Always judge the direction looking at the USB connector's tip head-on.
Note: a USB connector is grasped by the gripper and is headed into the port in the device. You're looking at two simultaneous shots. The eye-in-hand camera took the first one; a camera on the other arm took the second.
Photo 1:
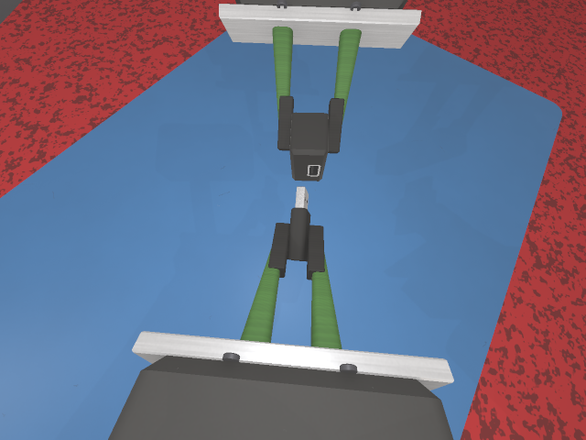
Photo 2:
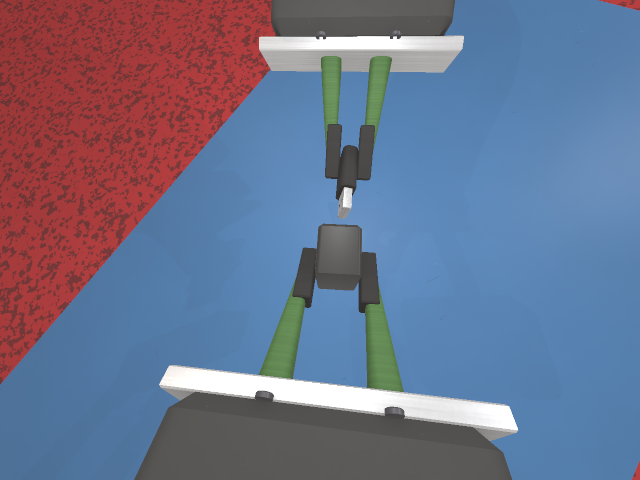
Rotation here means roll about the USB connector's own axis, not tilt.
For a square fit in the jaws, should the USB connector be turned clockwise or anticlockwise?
anticlockwise
